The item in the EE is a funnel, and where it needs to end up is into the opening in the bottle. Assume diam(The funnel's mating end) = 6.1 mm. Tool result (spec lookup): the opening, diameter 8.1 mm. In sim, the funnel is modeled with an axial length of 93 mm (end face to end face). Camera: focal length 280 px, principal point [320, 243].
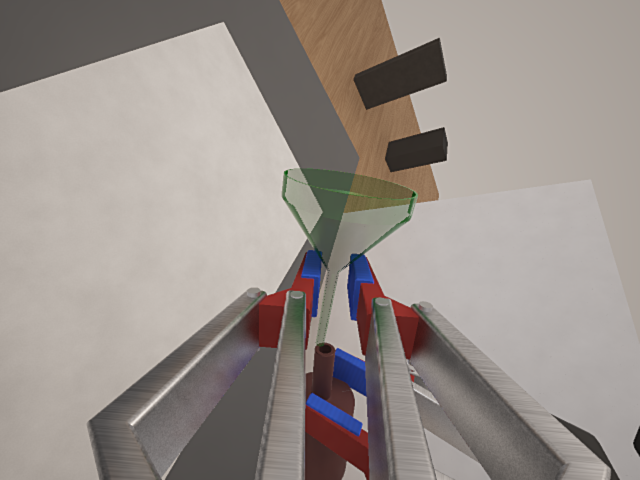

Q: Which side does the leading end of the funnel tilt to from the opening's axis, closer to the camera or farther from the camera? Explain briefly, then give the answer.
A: Leading end at [319, 343]
50 mm back along its center line: [334, 266]
If it were straight, that would be at [326, 263]
The difference has a component of 2.0 px closer to the camera
At about 0.76 px/mm, that's 2.0 / 0.76 = 2.6 mm
Its back end leans asin(2.6 / 50) = 3° that way, so its leading end points farther from the camera
=> farther
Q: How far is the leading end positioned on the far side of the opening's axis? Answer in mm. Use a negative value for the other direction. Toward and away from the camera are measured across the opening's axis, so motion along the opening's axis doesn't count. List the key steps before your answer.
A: Leading end at [319, 343], opening at [325, 348]
Gap along the axis ≈ 7.3 mm
Pushed straight in, it lands at [318, 353]
Its miss has a component of 5.6 px closer to the camera
Scale that way ≈ 1.15 px/mm
Offset = 5.6 / 1.15 = 4.9 mm
=> -4.9
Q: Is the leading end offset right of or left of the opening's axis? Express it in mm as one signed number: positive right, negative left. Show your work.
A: Leading end at [319, 343], opening at [325, 348]
Gap along the axis ≈ 7.3 mm
Pushed straight in, it lands at [318, 353]
Its miss has a component of 5.7 px left
Scale that way ≈ 1.69 px/mm
Offset = 5.7 / 1.69 = 3.4 mm
=> -3.4
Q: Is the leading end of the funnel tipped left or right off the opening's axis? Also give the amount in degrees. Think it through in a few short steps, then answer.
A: Leading end at [319, 343]
50 mm back along its center line: [334, 266]
If it were straight, that would be at [326, 263]
The difference has a component of 7.9 px right
At about 1.95 px/mm, that's 7.9 / 1.95 = 4.1 mm
Its back end leans asin(4.1 / 50) = 5° that way, so its leading end points left
=> left, 5 degrees
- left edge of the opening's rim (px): [318, 348]
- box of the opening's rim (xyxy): [318, 344, 331, 353]
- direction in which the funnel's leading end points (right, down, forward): [-0.15, 0.92, 0.37]
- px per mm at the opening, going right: 1.7
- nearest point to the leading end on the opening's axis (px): [326, 338]
